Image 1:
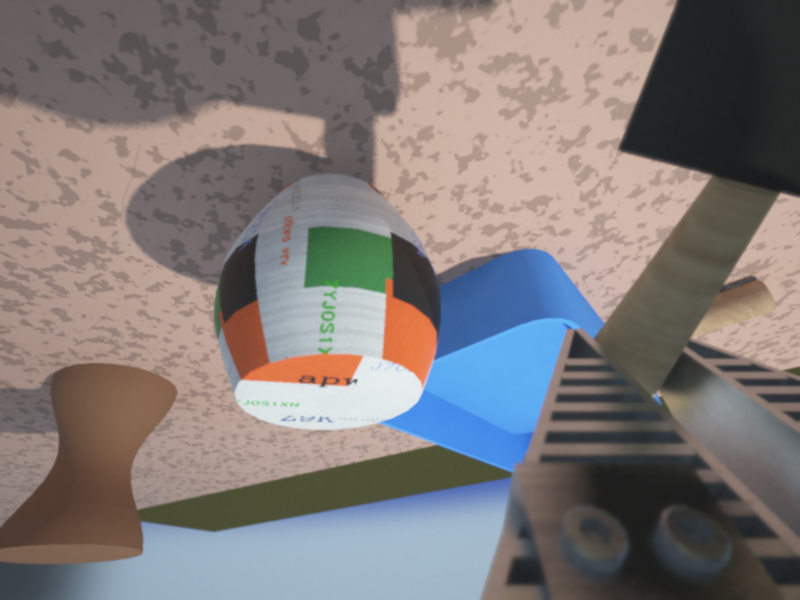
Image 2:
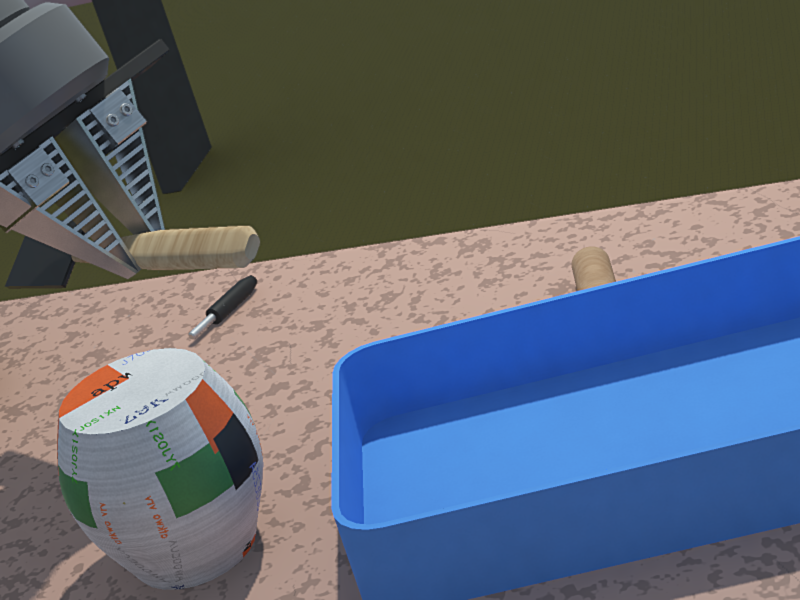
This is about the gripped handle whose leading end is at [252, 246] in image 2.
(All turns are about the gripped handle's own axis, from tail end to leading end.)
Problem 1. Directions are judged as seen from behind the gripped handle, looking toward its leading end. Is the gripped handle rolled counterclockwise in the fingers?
No
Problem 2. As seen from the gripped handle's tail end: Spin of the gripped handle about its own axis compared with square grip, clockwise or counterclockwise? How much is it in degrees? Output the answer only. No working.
30° clockwise
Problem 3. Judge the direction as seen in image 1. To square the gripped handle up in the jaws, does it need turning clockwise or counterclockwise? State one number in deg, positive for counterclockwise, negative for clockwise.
30
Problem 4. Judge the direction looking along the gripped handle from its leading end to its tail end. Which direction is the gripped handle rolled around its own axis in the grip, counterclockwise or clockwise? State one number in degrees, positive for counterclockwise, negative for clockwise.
30
